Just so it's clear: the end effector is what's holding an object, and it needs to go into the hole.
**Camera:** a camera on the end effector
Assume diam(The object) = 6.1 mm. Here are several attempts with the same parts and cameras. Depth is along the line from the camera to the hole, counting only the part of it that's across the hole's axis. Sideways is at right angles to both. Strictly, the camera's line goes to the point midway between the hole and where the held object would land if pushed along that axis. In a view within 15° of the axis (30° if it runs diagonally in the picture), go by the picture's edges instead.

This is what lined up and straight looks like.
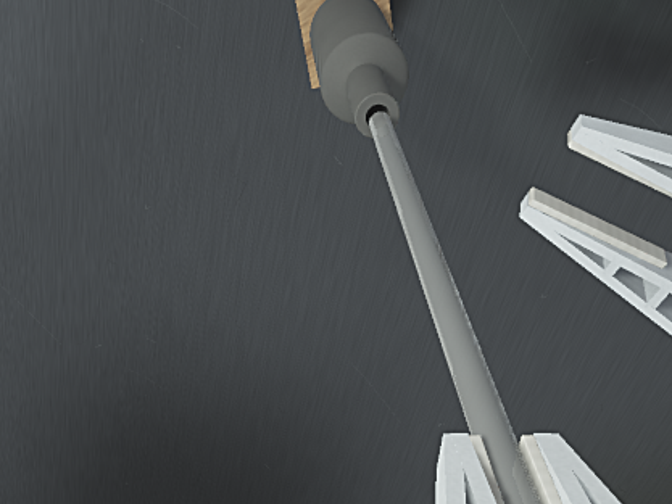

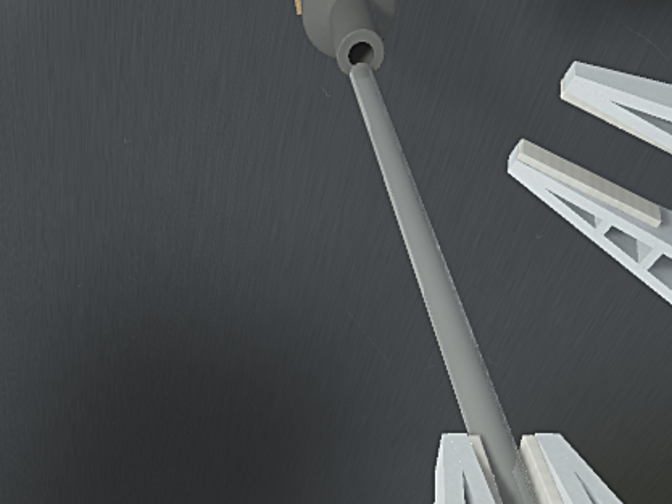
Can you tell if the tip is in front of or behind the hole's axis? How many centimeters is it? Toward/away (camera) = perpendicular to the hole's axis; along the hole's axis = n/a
behind, 0.5 cm
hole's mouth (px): x=361, y=55
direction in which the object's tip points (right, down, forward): [-0.04, -0.70, 0.72]

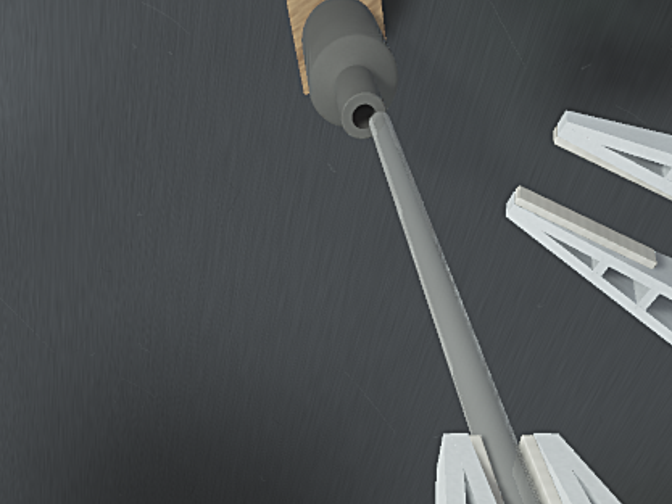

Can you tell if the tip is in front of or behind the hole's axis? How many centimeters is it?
behind, 0.3 cm

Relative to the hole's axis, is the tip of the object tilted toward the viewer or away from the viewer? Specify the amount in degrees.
toward, 1 degree
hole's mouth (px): x=364, y=116
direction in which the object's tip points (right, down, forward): [0.00, -0.63, 0.78]
